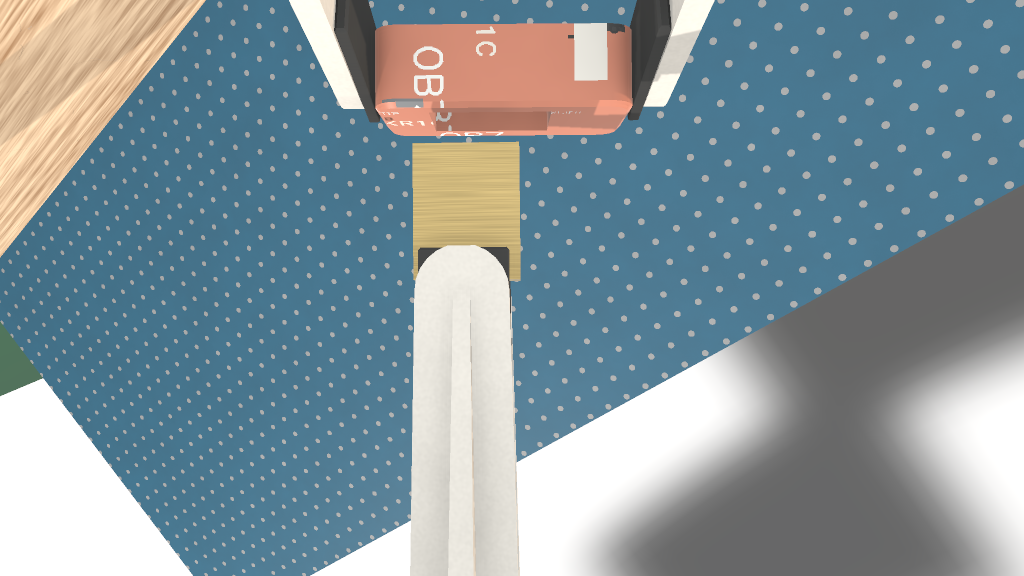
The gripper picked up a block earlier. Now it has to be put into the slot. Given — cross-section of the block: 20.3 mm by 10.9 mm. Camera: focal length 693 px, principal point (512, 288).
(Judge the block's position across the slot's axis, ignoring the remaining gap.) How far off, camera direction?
8 mm too close to the camera.
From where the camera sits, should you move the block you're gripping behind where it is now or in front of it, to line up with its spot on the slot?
Behind
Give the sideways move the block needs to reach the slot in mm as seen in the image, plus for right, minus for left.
+5 mm
